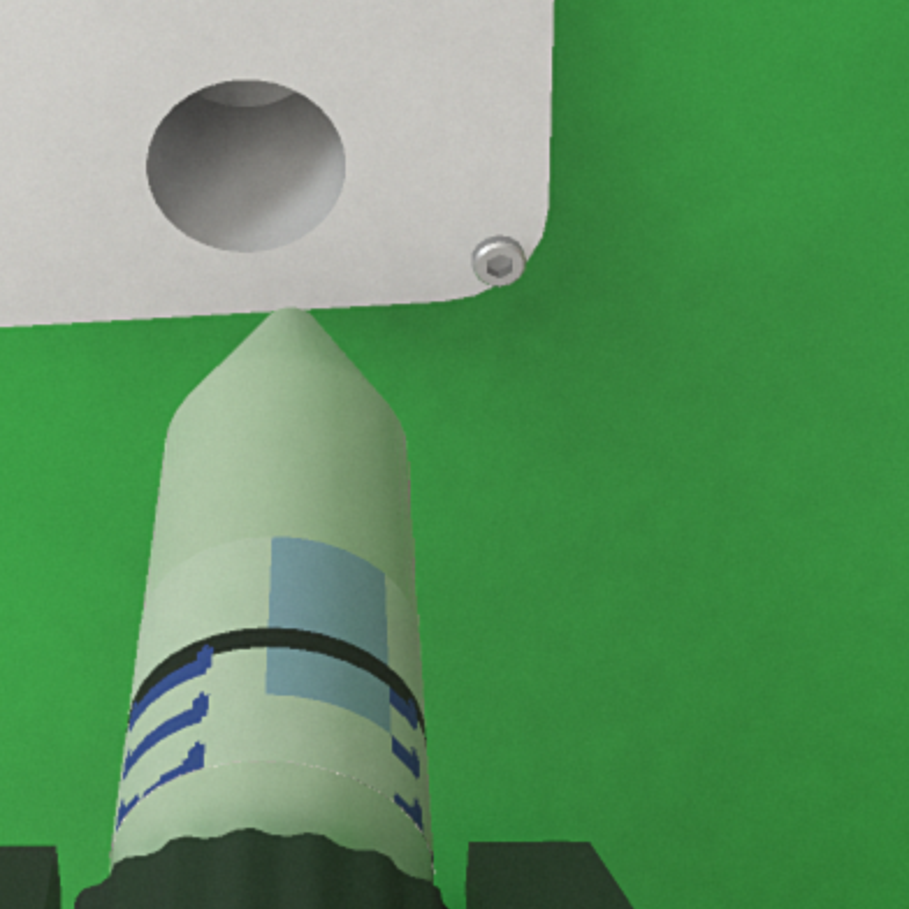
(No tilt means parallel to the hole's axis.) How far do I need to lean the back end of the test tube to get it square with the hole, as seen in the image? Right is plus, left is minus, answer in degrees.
3°
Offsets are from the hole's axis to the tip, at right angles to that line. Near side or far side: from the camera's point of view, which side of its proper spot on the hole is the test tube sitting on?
Near side
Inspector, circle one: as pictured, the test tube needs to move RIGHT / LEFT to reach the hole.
Left
